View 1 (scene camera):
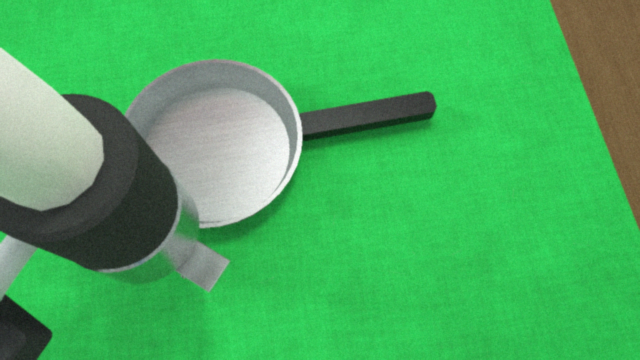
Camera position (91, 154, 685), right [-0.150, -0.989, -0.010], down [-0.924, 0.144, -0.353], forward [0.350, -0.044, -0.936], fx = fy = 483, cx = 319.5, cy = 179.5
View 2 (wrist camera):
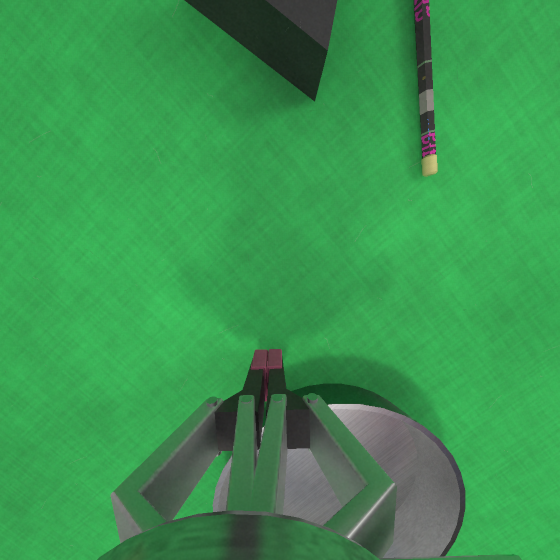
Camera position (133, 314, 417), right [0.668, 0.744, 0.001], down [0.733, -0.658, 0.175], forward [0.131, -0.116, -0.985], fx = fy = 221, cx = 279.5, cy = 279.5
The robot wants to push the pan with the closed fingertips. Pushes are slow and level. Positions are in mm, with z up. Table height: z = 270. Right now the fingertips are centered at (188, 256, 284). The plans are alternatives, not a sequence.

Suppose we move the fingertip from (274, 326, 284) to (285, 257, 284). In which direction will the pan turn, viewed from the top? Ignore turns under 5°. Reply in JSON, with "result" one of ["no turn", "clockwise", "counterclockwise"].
{"result": "no turn"}

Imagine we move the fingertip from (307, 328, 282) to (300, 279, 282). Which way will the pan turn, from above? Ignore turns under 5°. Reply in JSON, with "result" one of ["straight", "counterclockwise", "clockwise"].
{"result": "straight"}

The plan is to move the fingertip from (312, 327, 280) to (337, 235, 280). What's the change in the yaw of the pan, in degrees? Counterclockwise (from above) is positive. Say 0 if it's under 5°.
-33

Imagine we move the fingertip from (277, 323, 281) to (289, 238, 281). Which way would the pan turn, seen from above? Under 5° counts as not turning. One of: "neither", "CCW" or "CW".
neither
